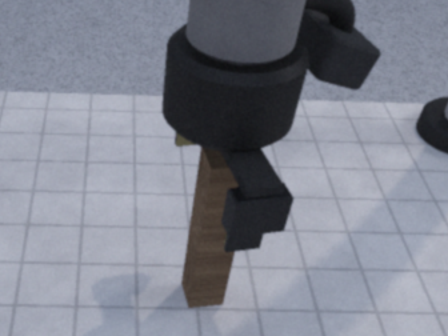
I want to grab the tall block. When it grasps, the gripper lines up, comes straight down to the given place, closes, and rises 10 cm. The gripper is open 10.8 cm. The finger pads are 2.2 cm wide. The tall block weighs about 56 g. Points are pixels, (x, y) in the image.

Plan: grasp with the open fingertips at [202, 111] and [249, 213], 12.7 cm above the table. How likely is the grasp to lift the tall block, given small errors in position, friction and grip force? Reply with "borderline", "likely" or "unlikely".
borderline
